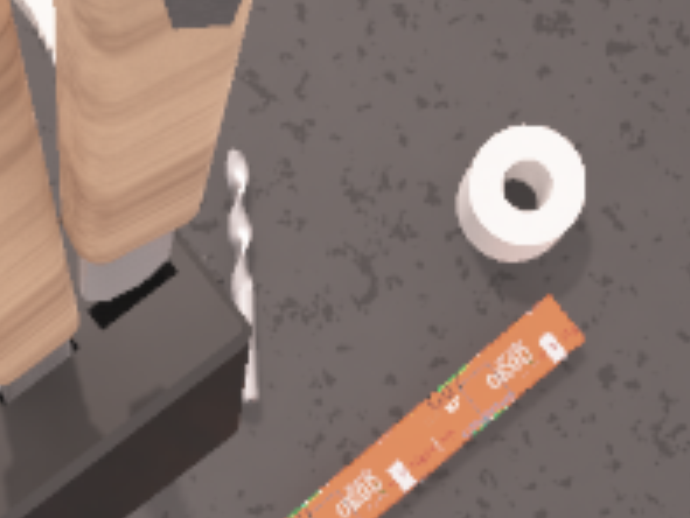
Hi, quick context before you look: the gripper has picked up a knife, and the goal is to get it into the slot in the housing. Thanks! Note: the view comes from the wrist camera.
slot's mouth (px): [132, 291]
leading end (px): [121, 289]
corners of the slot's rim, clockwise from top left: [86, 310], [162, 251], [178, 272], [102, 331]
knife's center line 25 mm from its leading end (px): [128, 232]
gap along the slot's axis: 12.2 mm
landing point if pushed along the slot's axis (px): [125, 318]
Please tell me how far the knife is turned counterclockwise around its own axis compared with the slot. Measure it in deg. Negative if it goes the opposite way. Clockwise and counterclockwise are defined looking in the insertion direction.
-9.8
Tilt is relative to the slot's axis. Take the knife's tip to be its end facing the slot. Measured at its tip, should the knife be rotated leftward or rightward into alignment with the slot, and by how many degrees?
Rightward, 4.4°
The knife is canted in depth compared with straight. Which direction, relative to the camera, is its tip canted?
Away from the camera
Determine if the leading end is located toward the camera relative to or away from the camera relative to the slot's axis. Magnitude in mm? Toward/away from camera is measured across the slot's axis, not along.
4.6 mm toward
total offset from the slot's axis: 4.9 mm
